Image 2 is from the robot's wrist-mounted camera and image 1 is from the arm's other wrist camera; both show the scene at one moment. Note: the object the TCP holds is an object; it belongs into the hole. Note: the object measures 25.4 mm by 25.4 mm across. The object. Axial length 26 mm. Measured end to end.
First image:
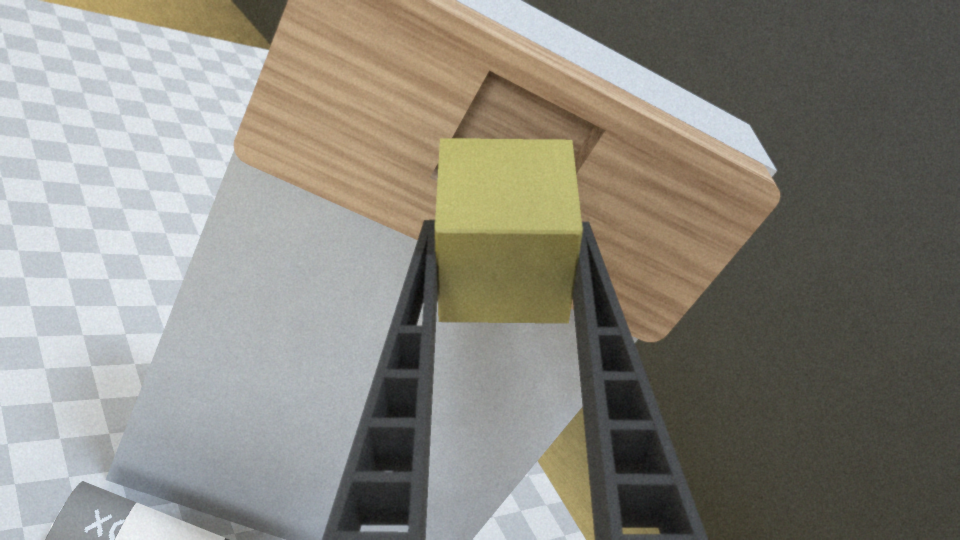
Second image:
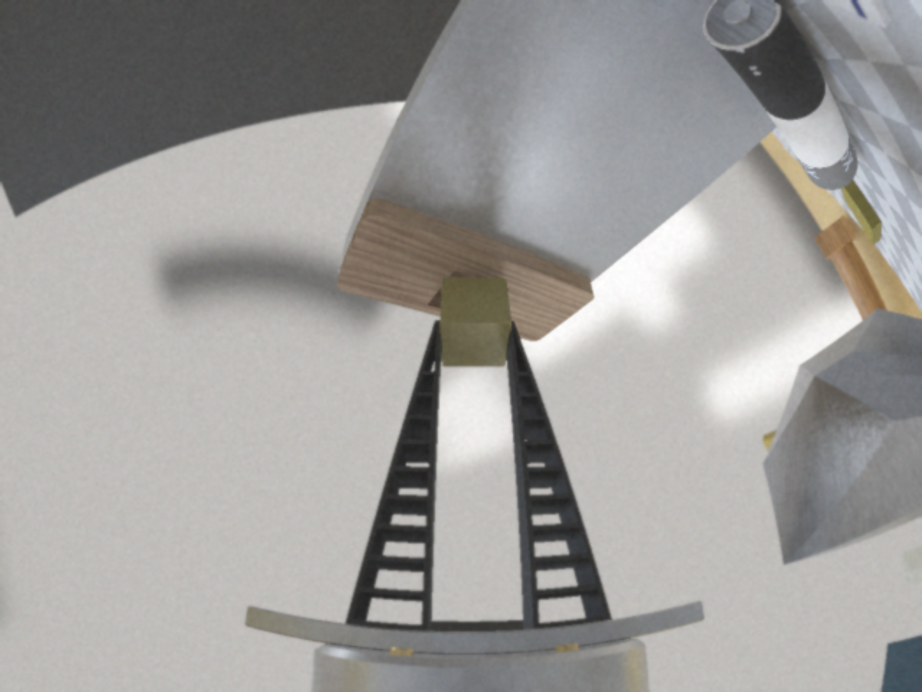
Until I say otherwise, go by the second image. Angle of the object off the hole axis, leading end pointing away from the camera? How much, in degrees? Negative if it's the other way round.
13
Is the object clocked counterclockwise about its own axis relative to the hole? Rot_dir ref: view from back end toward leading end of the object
yes
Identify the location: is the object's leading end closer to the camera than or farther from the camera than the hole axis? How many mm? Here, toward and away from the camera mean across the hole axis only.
closer, 4.5 mm
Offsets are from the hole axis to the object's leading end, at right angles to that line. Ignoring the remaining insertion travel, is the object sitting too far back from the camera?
No.
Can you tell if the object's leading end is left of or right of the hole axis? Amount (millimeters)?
right, 2.6 mm
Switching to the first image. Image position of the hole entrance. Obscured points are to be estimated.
[515, 154]
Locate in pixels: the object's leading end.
[503, 187]
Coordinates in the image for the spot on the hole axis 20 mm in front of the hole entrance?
[517, 202]
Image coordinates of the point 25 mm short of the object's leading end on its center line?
[506, 277]
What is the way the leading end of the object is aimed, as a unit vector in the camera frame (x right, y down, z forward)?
[0.00, -0.74, 0.67]
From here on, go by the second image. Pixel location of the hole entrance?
[467, 296]
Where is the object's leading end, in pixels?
[473, 301]
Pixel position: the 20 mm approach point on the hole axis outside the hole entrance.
[468, 336]
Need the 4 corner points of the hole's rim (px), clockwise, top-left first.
[453, 270], [509, 289], [478, 319], [427, 304]
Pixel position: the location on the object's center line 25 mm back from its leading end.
[474, 344]
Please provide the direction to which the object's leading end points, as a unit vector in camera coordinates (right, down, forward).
[0.00, -0.74, 0.67]
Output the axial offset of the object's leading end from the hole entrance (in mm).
5.5 mm
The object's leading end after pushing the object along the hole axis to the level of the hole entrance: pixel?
[473, 290]
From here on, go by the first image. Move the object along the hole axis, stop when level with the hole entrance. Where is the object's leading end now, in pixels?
[503, 174]
